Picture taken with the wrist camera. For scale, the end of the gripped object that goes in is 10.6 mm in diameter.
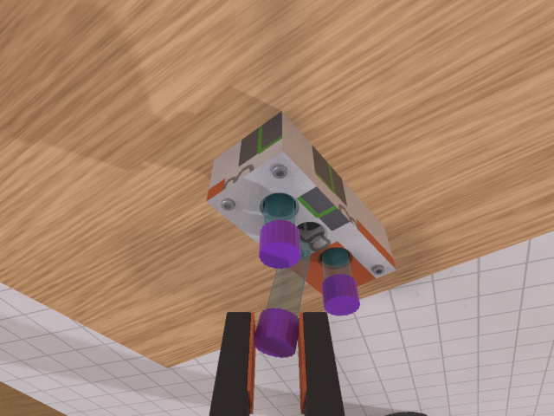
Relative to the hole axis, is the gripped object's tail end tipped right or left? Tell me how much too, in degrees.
Left, 13 degrees
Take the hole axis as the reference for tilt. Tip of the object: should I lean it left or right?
Left.
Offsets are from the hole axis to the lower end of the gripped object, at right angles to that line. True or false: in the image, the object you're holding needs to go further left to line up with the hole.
False
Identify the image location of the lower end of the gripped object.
(297, 246)
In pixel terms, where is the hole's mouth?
(309, 234)
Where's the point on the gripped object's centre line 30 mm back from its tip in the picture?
(280, 319)
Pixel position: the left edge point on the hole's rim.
(293, 235)
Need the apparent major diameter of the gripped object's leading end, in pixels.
26 px
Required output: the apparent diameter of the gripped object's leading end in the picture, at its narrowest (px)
16 px
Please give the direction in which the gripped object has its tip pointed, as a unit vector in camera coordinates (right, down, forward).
[0.21, -0.70, 0.68]
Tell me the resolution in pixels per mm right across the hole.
2.6
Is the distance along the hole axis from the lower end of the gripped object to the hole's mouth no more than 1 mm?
No
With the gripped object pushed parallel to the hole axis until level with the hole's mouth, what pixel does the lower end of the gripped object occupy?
(296, 235)
